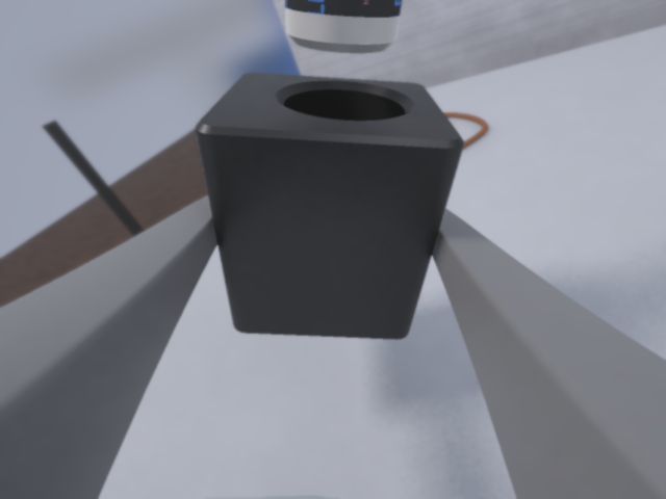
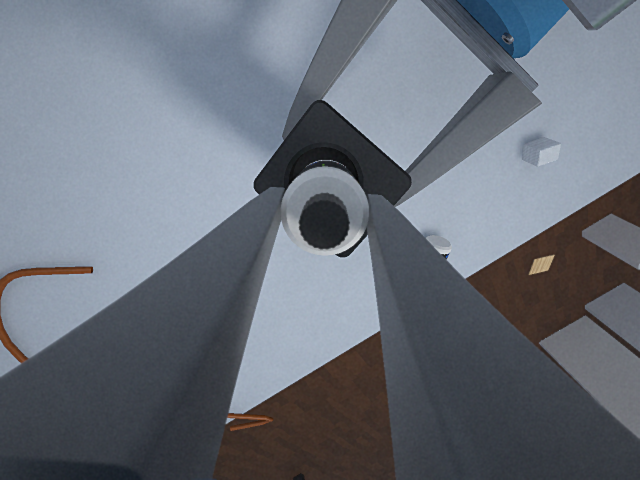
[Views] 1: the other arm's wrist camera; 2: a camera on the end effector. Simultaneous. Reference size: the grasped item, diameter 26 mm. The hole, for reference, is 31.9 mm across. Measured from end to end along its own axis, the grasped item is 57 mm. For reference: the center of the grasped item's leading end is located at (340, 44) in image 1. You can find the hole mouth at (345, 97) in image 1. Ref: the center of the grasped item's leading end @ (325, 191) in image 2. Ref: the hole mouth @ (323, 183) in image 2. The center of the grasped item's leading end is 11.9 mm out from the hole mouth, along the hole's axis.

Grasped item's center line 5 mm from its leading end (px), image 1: (342, 19)
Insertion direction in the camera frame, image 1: [-0.06, 0.78, 0.62]
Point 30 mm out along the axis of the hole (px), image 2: (322, 194)
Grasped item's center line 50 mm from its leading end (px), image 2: (324, 218)
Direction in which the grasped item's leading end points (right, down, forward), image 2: [0.01, -0.28, 0.96]
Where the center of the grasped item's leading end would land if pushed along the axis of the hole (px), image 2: (326, 187)
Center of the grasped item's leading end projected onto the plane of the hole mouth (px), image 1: (337, 96)

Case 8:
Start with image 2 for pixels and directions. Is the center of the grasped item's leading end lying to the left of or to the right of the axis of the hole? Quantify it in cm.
Right, 0.11 cm

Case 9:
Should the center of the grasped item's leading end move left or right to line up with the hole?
Left

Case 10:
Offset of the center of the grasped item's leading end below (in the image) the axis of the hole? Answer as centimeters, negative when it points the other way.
0.16

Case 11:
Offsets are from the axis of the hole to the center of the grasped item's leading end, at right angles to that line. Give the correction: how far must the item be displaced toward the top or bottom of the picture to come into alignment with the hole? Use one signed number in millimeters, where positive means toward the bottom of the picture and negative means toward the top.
-1.6 mm

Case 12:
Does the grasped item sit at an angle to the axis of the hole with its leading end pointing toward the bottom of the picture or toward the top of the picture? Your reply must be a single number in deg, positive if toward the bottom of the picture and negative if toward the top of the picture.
0
